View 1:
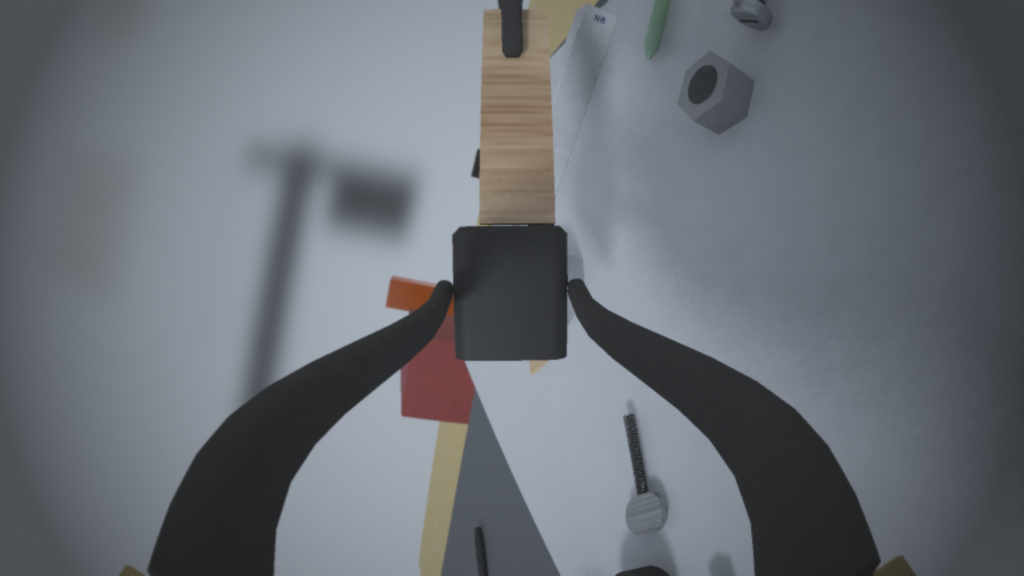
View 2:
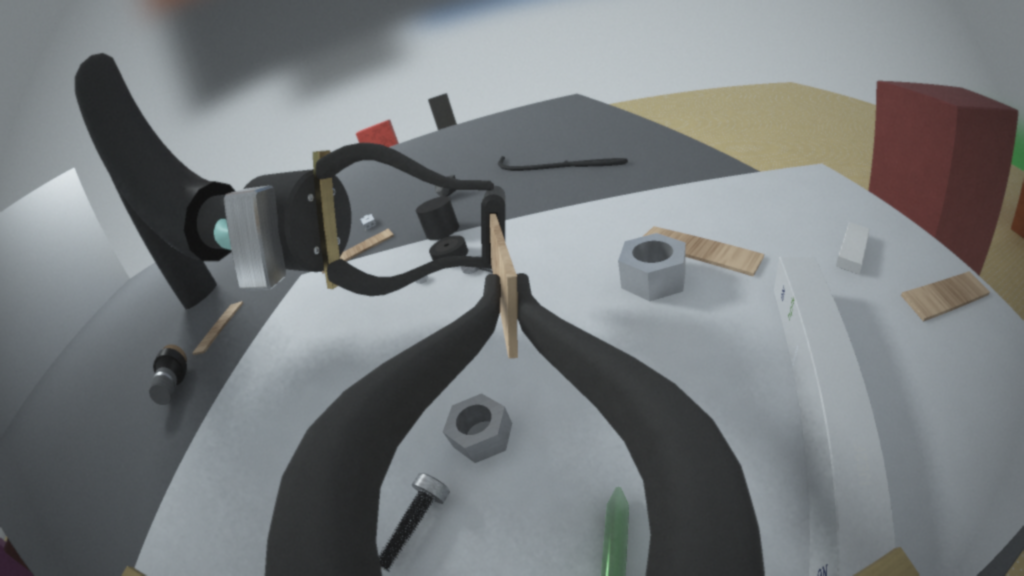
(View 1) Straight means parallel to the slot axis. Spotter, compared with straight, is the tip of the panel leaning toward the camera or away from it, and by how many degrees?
Toward the camera, 4.9°

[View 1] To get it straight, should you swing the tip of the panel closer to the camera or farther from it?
farther

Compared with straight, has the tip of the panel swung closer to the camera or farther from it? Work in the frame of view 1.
closer
